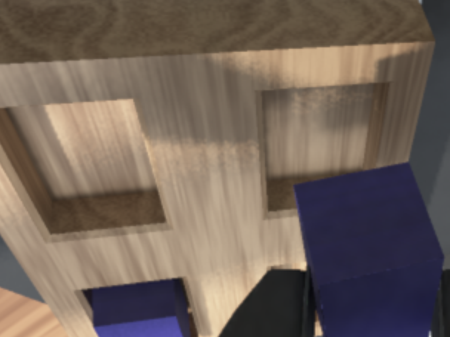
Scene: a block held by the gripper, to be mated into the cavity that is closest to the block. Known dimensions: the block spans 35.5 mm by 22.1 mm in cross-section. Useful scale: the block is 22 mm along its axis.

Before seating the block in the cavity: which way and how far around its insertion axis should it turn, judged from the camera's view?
clockwise 6°
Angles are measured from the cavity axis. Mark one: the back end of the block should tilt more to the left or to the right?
left
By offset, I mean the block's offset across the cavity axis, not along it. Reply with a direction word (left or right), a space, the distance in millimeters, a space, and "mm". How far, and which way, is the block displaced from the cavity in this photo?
right 3 mm
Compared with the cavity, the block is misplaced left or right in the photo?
Right
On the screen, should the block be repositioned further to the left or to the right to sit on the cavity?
It should be repositioned further to the left.
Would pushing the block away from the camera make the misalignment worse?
No
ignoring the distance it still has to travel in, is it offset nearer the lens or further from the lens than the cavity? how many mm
nearer the lens, 6 mm
